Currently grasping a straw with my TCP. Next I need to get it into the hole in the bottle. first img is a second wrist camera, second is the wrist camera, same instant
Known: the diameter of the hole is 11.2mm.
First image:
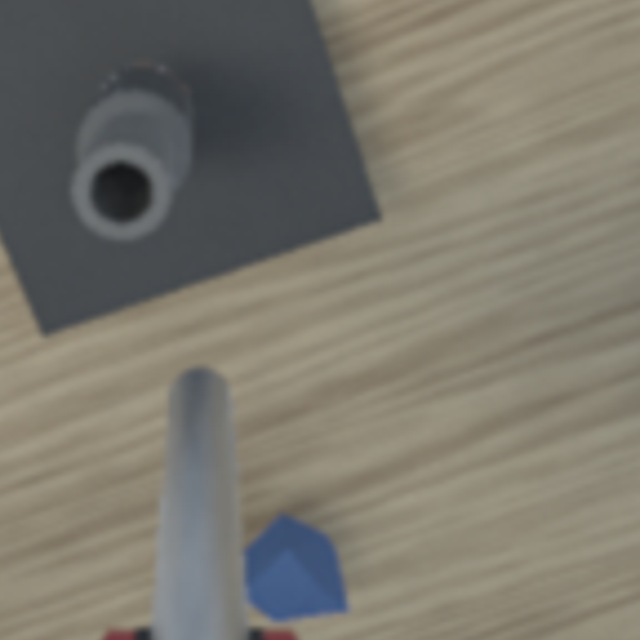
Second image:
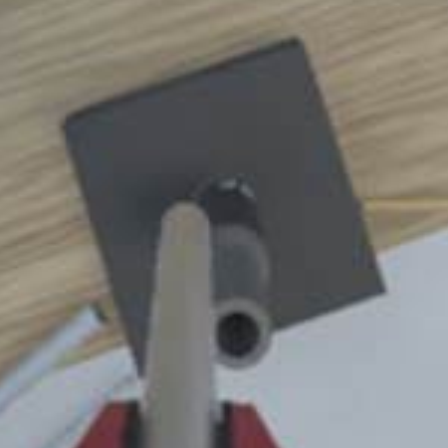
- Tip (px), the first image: (200, 396)
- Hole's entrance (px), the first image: (121, 192)
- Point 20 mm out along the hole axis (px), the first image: (112, 223)
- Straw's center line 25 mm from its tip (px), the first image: (200, 465)
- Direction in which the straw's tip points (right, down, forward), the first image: [0.00, -0.27, 0.96]
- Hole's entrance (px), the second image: (237, 334)
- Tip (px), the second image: (185, 226)
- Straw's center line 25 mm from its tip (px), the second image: (183, 279)
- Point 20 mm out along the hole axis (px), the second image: (242, 383)
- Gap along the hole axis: 16 mm
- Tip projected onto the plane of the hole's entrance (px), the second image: (186, 203)
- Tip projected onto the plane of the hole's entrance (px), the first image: (200, 360)
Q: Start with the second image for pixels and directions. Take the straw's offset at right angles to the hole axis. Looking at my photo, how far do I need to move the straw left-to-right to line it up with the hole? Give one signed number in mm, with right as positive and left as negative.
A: +11 mm
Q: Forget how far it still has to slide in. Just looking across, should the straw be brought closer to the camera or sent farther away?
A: farther away
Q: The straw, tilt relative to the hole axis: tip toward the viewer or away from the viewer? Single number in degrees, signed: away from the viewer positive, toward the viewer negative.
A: -1
